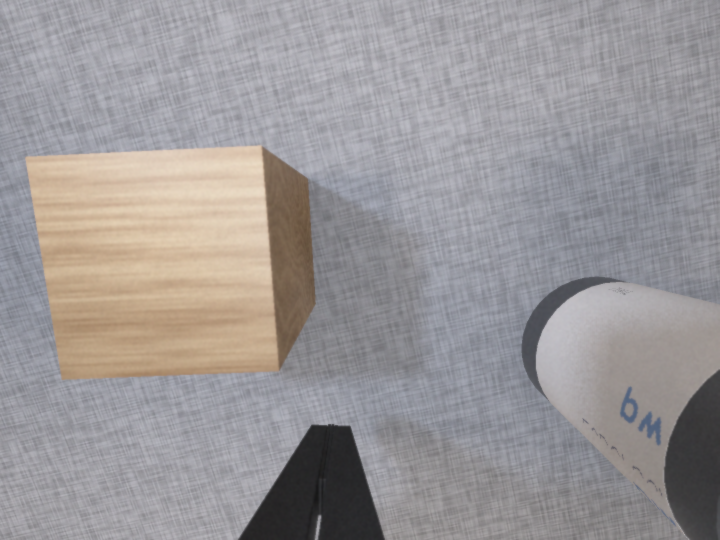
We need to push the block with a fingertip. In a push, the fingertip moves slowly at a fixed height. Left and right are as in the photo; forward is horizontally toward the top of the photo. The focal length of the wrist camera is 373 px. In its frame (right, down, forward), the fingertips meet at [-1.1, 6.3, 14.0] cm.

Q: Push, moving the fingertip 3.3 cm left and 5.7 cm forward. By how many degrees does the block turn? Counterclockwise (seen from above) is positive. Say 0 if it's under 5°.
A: 0
